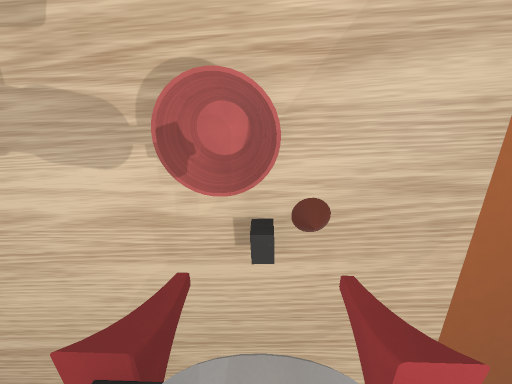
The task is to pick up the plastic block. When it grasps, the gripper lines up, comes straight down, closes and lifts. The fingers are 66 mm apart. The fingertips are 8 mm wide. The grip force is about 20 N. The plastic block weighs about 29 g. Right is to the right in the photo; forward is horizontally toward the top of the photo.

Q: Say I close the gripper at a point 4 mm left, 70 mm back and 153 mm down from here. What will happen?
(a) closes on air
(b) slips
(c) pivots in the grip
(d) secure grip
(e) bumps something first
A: d
